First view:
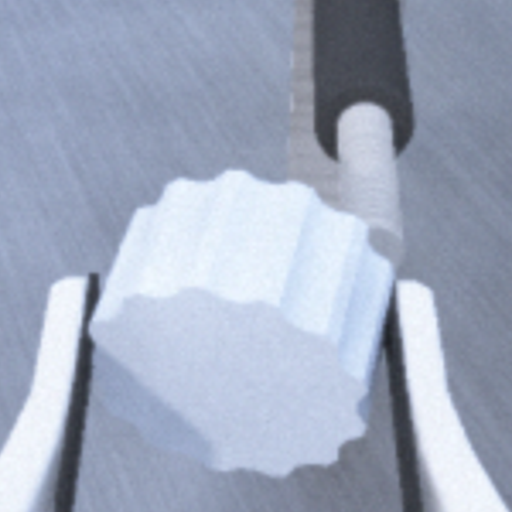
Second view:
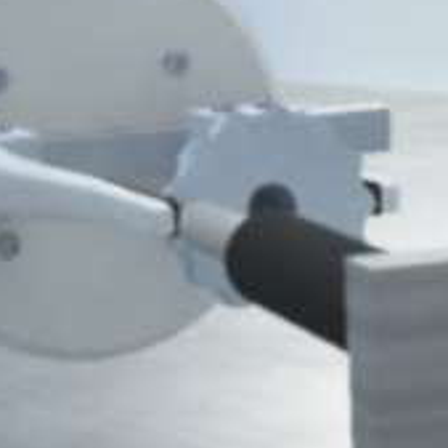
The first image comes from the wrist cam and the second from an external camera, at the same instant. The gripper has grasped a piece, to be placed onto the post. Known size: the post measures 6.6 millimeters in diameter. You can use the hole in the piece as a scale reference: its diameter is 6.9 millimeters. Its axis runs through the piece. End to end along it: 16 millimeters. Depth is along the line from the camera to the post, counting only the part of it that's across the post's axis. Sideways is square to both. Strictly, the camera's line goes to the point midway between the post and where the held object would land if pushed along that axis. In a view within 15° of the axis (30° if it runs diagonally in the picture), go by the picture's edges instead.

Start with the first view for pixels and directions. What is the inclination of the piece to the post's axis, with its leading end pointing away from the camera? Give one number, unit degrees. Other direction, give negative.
-12
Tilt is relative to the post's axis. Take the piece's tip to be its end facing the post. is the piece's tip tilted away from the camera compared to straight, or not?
no
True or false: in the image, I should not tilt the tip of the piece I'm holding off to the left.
False
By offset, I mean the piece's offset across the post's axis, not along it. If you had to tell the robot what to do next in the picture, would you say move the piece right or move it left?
I'd say move it right.
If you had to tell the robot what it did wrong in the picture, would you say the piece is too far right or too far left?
I'd say it's too far left.
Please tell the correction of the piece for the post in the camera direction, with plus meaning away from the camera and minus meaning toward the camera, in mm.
+1.3 mm
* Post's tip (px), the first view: (373, 252)
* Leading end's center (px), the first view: (258, 273)
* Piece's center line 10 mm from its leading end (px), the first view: (236, 344)
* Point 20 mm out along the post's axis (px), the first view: (382, 368)
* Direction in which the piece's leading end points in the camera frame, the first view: [0.25, -0.75, 0.62]
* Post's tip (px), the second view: (201, 225)
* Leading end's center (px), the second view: (272, 207)
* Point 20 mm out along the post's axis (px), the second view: (158, 205)
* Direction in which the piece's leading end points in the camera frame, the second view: [0.01, -0.01, -1.00]
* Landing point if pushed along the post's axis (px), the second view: (285, 212)
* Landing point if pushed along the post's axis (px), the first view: (260, 245)
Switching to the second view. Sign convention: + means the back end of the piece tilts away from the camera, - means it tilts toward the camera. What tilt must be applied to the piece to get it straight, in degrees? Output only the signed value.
-16
